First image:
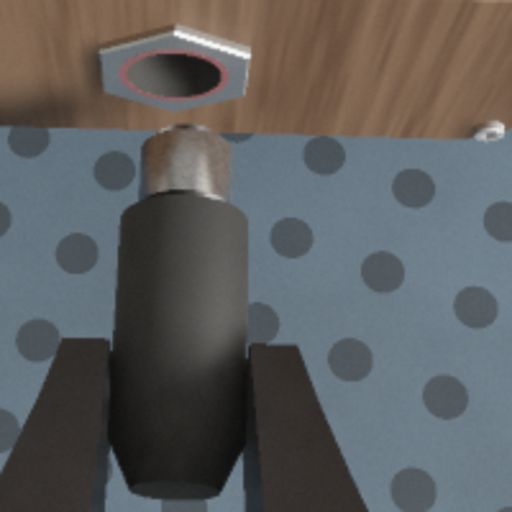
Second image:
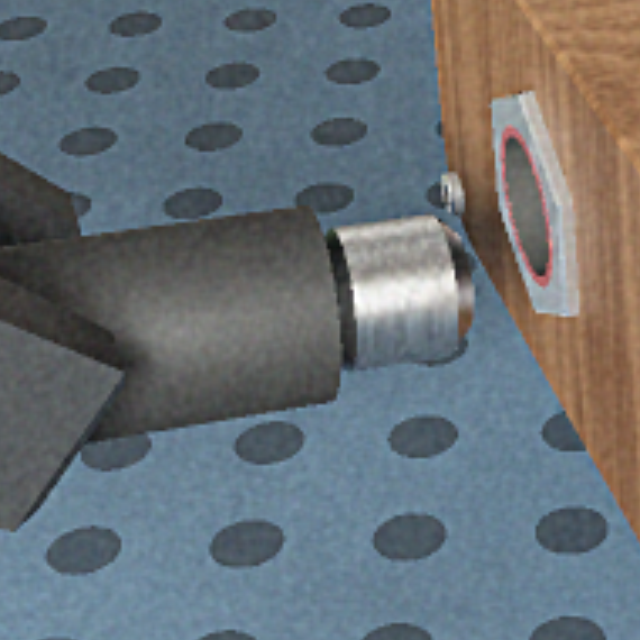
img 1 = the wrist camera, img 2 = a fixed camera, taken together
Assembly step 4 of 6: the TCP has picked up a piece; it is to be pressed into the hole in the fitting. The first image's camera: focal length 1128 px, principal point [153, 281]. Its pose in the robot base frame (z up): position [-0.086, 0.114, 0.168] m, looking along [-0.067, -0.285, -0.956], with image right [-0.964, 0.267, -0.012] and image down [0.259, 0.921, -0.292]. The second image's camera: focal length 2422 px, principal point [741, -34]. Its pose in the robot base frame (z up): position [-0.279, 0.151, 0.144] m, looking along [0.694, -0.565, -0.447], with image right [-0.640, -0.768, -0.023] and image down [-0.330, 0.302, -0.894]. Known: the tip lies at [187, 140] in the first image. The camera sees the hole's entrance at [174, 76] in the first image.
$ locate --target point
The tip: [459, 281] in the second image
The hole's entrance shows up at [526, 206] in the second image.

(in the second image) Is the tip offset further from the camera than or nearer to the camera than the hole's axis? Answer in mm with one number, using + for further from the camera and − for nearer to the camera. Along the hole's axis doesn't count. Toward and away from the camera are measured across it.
1.1
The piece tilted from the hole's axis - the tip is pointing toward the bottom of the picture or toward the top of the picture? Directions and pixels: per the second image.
down
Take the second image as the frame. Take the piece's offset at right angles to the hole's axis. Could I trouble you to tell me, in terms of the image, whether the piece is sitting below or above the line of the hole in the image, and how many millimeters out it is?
Below, 5.7 mm
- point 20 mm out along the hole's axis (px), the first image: [169, 201]
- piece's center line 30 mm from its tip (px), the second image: [148, 329]
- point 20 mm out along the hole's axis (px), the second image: [327, 252]
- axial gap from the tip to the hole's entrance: 7.9 mm
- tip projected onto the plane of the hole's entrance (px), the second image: [536, 263]
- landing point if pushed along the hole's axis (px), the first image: [188, 92]
